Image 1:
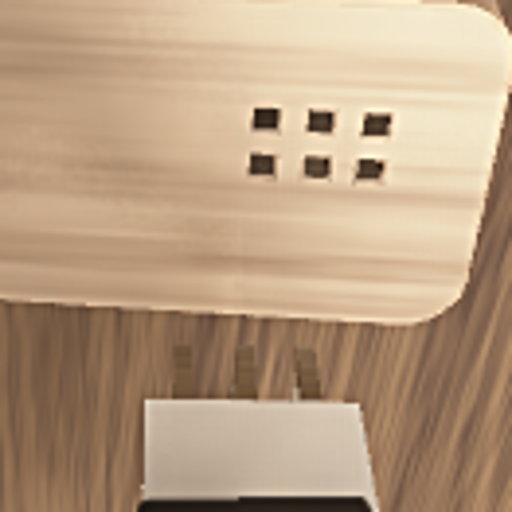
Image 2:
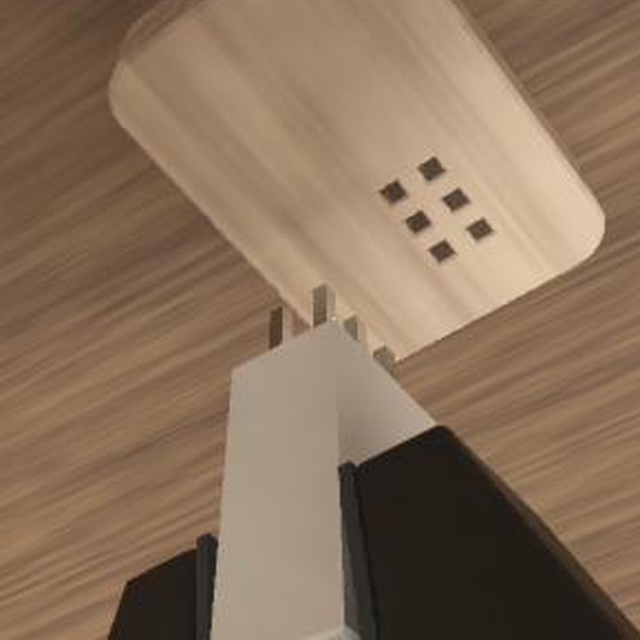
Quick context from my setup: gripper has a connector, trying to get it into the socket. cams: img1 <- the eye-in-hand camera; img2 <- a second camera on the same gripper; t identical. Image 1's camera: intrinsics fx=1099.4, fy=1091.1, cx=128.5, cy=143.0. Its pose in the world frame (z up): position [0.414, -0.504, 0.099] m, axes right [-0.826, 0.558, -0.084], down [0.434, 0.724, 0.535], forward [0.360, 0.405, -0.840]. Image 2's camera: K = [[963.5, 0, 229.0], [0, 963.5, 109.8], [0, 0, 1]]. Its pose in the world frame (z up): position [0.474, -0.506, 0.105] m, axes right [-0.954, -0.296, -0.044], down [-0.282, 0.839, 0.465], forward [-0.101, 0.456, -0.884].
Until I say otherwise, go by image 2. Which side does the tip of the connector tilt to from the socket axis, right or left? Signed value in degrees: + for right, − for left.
2
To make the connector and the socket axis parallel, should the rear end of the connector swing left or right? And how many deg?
2° right
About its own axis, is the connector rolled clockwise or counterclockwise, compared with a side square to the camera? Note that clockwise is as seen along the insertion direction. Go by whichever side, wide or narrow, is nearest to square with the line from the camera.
counterclockwise
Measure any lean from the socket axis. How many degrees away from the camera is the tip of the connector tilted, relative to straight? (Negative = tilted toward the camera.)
-5°
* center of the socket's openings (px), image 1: [318, 146]
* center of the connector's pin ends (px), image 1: [241, 372]
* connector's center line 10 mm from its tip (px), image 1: [248, 470]
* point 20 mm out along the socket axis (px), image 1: [333, 283]
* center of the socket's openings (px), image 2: [437, 212]
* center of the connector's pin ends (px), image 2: [333, 333]
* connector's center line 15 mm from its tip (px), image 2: [337, 462]
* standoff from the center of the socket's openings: 19.1 mm
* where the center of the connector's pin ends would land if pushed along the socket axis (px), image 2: [324, 222]
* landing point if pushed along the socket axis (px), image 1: [241, 236]
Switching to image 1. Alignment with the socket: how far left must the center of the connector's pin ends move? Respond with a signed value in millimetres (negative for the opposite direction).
-7.8
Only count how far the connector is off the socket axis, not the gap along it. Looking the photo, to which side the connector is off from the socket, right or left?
Left
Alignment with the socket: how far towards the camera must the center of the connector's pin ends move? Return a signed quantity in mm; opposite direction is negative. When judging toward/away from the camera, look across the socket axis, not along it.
10.2
